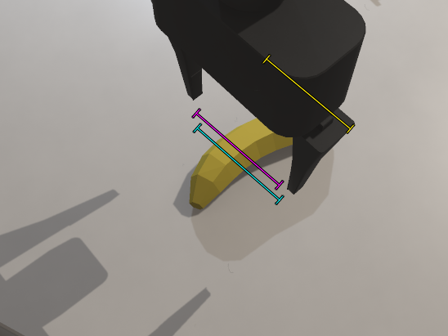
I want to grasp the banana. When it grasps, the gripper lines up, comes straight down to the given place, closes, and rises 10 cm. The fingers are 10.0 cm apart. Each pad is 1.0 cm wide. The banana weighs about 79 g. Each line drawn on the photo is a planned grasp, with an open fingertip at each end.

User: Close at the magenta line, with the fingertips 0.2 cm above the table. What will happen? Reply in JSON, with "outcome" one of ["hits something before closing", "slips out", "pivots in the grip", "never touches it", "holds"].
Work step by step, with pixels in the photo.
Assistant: Open fingertips: (196, 113) and (279, 185)
Way in: clear.
The fingers overlap it by 2.8 cm from their tips.
Width at the pads: 3.6 cm
Once gripped, the pads press on it about 10° from head-on.
Weight: about 79 g
Center of mass: (251, 147), 0.4 cm horizontally from the middle of where it's gripped
The pads can hold that.
Answer: {"outcome": "holds"}
